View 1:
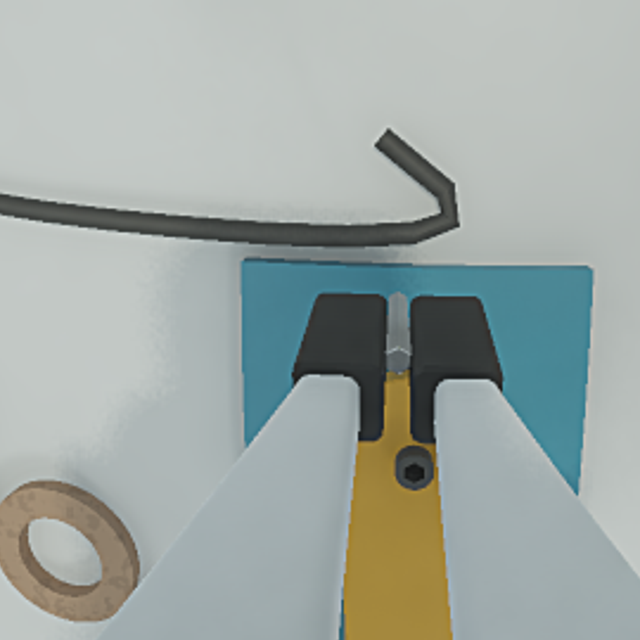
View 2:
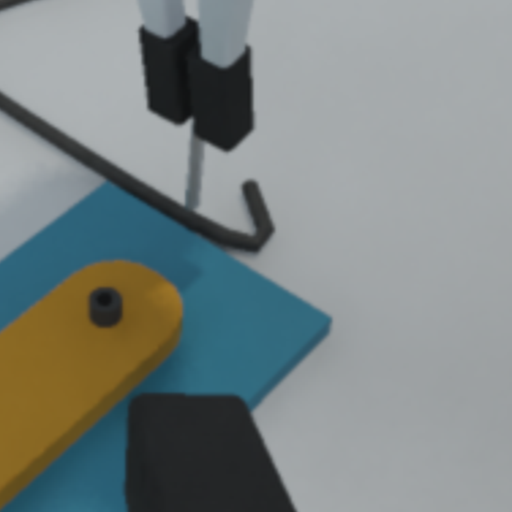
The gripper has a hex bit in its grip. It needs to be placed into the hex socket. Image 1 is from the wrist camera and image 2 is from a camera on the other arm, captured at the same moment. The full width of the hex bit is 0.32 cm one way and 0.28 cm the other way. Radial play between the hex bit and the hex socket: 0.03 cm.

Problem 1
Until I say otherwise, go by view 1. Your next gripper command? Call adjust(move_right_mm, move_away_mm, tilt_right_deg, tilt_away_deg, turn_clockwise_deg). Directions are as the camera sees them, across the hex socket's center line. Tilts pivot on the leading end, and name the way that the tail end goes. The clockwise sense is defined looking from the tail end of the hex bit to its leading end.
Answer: adjust(2.2, 31.3, 0, 3, 0)
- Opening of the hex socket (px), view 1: [414, 473]
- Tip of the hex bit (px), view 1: [397, 301]
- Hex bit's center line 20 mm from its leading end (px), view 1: [398, 324]
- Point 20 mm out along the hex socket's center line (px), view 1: [417, 528]
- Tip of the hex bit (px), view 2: [191, 206]
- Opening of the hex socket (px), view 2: [105, 299]
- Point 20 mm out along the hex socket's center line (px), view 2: [103, 228]
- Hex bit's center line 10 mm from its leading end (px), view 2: [195, 170]
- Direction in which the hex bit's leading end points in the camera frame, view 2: [-0.03, 0.80, 0.60]
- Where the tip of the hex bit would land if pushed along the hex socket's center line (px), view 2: [191, 210]
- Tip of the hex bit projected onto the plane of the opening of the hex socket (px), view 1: [397, 299]
